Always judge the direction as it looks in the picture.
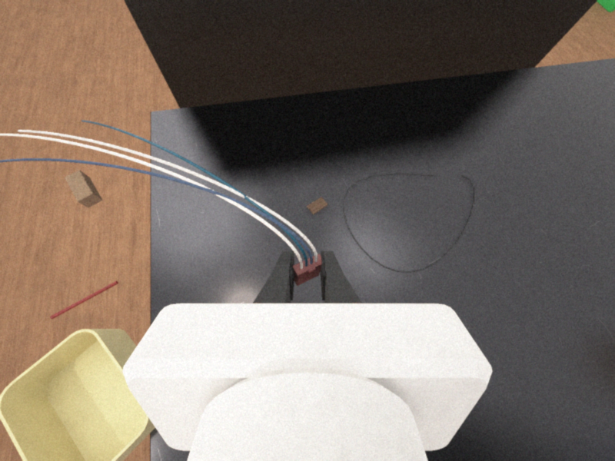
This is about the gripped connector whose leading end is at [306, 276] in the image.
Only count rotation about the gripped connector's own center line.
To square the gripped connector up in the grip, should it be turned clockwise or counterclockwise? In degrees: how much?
clockwise, 29°

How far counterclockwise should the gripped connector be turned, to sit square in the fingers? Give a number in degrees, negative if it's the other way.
-29
